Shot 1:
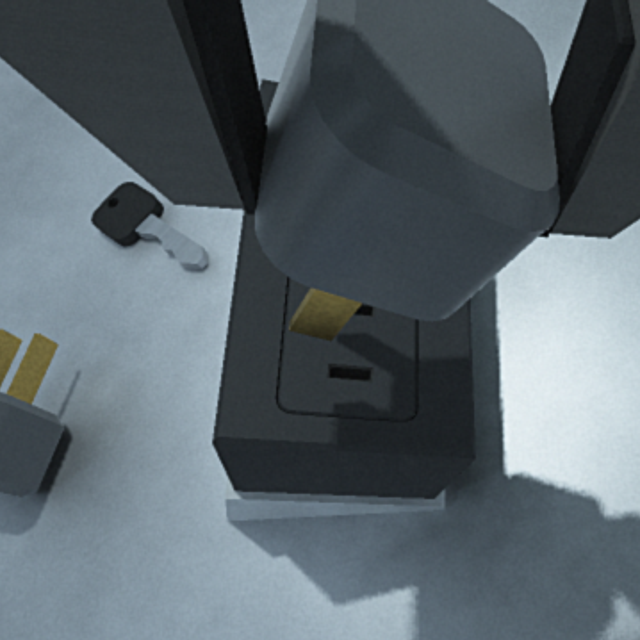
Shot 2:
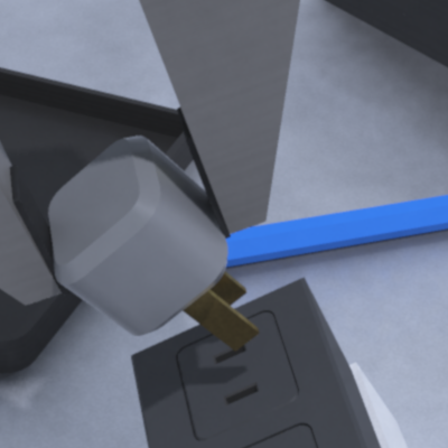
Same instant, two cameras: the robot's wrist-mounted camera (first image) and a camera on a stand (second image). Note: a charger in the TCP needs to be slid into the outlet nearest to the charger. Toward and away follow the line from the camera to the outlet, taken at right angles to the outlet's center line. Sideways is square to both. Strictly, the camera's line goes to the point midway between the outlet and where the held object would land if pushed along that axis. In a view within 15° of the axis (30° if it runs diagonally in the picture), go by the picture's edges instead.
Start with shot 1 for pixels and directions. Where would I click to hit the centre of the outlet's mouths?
(352, 339)

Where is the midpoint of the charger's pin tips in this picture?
(313, 295)

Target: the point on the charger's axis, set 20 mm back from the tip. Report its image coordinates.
(366, 214)

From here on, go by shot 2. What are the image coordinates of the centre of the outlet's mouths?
(235, 373)

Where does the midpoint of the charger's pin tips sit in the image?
(241, 320)

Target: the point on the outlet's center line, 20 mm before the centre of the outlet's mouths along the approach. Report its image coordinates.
(195, 309)

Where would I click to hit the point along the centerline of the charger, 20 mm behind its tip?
(175, 266)

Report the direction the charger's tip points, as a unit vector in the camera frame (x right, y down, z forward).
[0.59, 0.46, 0.66]

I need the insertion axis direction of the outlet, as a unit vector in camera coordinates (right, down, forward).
[0.34, 0.61, 0.71]

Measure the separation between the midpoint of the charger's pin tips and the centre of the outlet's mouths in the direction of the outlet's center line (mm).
12.5

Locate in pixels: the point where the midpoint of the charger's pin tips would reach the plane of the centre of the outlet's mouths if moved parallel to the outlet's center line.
(264, 359)

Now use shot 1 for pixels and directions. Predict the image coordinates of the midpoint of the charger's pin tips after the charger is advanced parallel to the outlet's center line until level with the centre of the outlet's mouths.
(311, 335)

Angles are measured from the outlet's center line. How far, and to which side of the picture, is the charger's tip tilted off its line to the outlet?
17° to the left

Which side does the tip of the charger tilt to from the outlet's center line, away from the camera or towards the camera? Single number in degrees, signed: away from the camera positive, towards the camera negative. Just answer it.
-1

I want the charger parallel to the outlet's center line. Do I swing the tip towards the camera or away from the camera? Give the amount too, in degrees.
1° away

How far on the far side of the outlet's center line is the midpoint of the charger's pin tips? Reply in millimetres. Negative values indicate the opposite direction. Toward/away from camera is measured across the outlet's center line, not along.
-0.3
